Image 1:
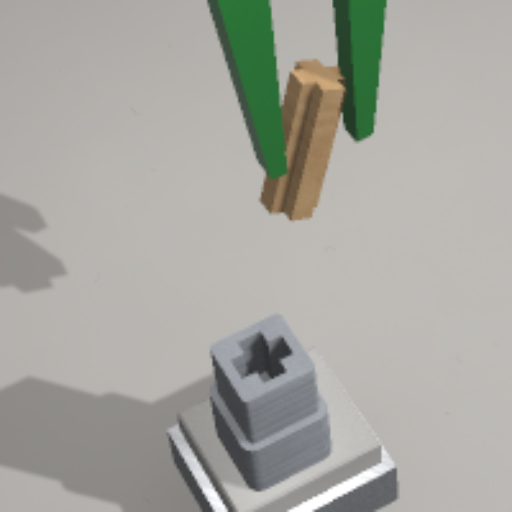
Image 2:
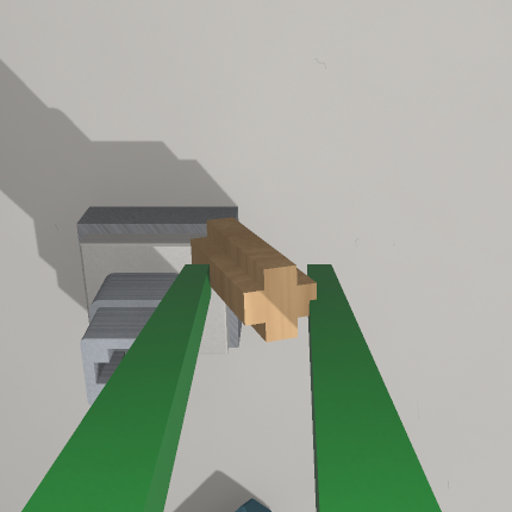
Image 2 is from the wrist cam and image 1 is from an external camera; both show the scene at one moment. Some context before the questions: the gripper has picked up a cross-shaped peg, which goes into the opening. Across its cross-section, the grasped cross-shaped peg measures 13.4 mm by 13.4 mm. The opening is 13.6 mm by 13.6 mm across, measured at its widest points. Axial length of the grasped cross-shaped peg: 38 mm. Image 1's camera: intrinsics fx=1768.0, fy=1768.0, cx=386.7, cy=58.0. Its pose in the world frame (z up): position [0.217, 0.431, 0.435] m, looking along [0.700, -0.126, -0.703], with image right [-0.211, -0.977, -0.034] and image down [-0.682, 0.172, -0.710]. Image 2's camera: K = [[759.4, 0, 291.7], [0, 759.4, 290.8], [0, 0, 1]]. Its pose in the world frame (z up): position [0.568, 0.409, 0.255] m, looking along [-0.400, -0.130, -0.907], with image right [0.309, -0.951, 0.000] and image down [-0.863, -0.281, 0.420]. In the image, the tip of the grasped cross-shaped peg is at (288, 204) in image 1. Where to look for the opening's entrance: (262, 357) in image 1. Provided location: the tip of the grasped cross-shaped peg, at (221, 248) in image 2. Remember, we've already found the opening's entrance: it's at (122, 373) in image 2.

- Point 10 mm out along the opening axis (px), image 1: (258, 331)
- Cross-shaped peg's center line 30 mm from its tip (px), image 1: (313, 102)
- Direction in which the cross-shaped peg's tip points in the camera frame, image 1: [-0.23, 0.85, 0.47]
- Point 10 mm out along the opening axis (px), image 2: (114, 395)
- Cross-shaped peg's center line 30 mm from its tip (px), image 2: (266, 290)
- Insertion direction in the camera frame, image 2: [0.00, -0.42, 0.91]
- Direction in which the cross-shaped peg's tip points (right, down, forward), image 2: [-0.36, -0.30, 0.88]
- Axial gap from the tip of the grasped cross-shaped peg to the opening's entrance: 5 mm
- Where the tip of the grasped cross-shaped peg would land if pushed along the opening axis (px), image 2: (223, 240)
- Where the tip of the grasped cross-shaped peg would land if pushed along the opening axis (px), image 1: (289, 216)
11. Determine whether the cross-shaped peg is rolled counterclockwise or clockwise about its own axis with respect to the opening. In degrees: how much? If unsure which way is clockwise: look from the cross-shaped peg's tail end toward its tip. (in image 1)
0 deg
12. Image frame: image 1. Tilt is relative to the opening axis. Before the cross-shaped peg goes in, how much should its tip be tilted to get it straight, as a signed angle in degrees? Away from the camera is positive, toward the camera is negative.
+14°
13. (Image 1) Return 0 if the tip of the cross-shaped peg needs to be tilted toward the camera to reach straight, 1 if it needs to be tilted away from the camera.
1
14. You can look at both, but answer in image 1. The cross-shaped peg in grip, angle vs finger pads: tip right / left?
Left
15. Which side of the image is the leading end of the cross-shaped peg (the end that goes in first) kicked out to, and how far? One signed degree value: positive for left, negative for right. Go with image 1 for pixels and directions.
17°
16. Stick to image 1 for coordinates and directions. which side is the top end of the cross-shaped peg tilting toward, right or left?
right
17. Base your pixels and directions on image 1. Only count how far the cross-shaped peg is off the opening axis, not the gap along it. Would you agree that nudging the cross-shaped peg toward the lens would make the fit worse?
No
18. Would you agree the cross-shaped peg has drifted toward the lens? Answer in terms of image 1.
No
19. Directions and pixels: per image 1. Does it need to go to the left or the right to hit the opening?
left
